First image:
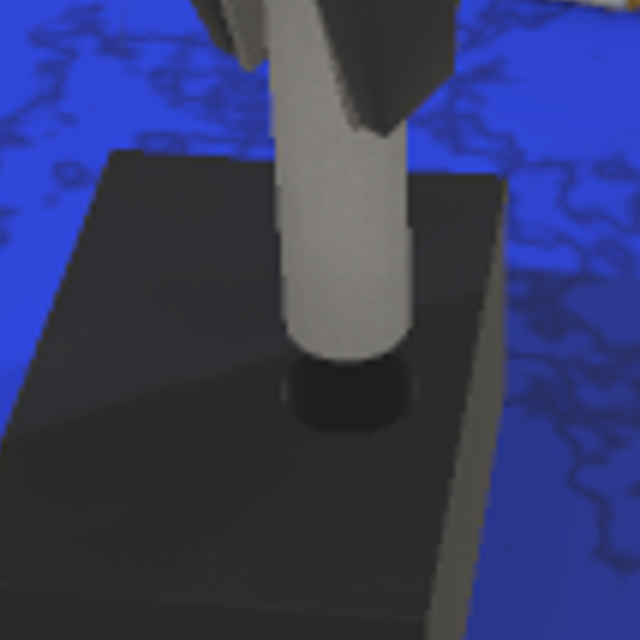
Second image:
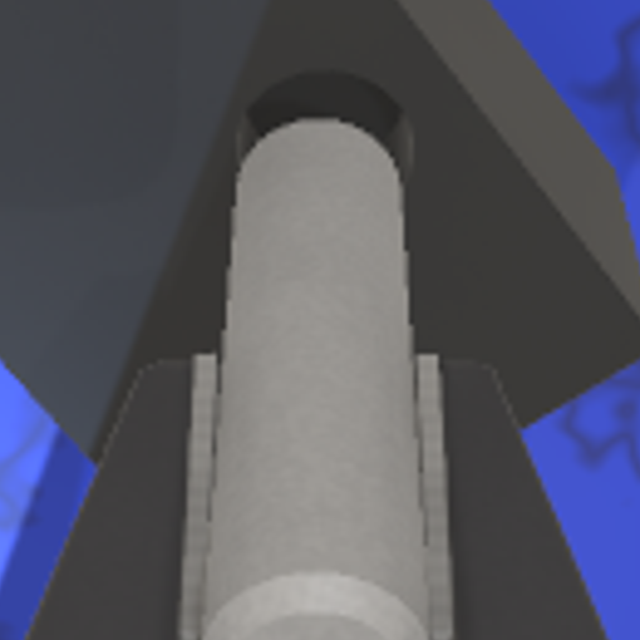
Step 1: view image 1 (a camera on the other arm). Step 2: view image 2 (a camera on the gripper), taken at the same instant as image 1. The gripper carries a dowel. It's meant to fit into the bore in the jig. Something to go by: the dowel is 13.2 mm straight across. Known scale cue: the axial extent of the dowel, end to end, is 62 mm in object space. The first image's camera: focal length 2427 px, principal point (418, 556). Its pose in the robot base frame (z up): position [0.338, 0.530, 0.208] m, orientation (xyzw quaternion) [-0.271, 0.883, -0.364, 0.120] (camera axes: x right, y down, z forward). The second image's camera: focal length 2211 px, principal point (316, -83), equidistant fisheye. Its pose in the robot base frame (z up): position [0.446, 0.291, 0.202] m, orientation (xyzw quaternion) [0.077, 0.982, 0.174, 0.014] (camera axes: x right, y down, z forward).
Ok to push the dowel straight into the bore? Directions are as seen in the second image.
Yes. It's lined up and straight, so push it straight in.
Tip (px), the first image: (348, 331)
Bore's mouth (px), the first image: (350, 388)
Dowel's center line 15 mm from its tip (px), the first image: (343, 217)
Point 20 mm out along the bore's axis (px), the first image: (343, 240)
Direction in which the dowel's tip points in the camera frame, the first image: [0.01, 0.71, 0.70]
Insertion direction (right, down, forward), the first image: [0.01, 0.71, 0.71]
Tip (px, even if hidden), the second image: (318, 184)
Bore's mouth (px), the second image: (324, 151)
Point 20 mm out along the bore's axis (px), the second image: (325, 267)
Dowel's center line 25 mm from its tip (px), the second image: (317, 343)
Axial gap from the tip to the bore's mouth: 7 mm
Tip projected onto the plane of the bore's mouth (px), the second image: (318, 145)
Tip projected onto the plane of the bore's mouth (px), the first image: (350, 383)
